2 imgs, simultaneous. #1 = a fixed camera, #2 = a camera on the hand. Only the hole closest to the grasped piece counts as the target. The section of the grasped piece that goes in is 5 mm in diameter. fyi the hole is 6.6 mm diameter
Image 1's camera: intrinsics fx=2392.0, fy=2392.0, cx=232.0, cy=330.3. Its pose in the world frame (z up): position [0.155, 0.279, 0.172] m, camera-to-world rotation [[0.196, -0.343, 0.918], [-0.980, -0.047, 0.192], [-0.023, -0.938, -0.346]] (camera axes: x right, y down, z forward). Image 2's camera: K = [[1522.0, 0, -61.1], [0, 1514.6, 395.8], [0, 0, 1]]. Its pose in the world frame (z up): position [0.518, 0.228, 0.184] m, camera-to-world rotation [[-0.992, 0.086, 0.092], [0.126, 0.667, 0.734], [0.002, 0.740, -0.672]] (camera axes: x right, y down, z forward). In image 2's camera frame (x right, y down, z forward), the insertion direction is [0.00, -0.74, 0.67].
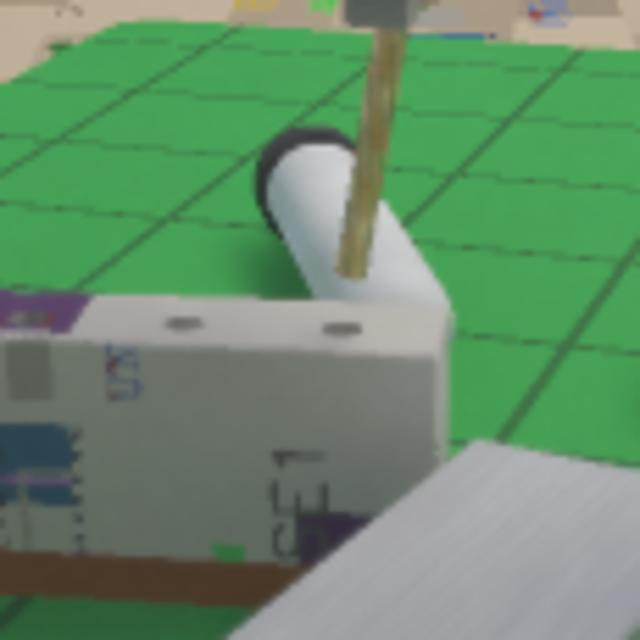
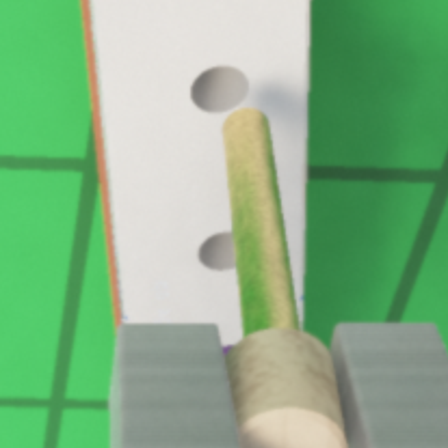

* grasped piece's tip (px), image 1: (350, 275)
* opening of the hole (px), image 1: (341, 329)
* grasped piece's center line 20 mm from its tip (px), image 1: (371, 148)
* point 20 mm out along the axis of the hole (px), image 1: (340, 205)
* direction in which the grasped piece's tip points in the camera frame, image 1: [-0.14, 0.94, 0.30]
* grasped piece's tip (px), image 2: (245, 128)
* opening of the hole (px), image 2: (219, 89)
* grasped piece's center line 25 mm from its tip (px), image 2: (262, 259)
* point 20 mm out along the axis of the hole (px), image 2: (243, 205)
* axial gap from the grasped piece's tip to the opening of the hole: 9 mm
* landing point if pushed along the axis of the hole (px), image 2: (234, 75)
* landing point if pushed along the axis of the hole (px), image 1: (351, 333)

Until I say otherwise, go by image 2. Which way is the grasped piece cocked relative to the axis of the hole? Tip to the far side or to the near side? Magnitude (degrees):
10 degrees to the far side

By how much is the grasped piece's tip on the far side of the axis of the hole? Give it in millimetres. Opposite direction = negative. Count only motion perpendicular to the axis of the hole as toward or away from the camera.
-1

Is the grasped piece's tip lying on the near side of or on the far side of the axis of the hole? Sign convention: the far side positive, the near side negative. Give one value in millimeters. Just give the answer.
-1

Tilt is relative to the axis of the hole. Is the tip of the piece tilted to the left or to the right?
The tip is tilted to the right.

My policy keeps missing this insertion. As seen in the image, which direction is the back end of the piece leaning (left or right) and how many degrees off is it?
Left, 3 degrees

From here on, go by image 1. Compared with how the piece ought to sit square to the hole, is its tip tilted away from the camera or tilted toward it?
Toward it

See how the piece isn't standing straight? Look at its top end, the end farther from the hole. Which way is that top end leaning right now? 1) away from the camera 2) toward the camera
1

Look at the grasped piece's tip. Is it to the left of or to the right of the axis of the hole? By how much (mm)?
1 mm right
